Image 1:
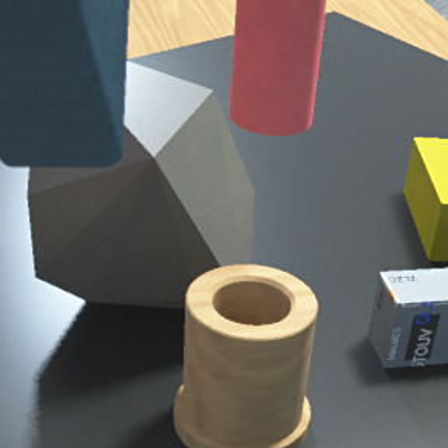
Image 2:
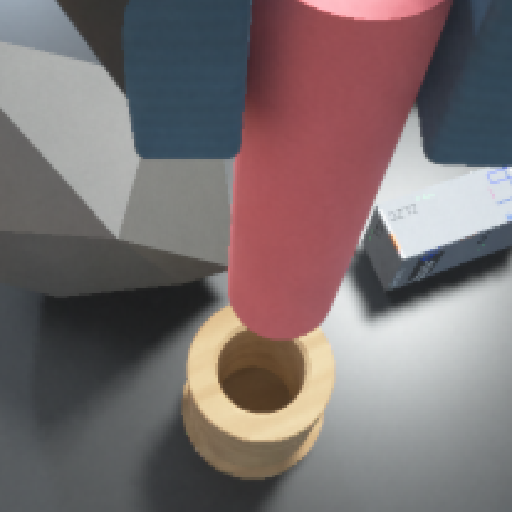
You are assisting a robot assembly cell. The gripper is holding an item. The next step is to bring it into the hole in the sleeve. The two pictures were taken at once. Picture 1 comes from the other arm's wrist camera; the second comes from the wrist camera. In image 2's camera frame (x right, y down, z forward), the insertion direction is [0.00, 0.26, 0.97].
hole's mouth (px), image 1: [252, 299]
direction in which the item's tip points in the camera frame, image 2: [0.00, 0.26, 0.97]
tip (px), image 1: [270, 117]

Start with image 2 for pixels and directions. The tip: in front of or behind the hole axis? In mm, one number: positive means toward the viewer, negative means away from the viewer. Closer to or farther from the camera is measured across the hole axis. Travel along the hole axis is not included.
-1

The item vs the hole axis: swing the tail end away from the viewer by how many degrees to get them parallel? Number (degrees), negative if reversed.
0
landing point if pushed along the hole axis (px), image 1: [254, 298]

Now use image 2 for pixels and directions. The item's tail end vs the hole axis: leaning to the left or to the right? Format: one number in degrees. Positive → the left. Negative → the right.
0
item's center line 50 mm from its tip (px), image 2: [320, 112]
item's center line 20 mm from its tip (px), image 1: [279, 16]
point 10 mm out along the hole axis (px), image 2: [264, 354]
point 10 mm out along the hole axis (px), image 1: [255, 262]
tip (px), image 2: [281, 288]
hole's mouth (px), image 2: [261, 368]
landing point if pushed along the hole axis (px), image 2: [263, 365]

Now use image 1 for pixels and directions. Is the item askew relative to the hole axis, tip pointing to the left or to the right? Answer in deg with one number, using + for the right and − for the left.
0
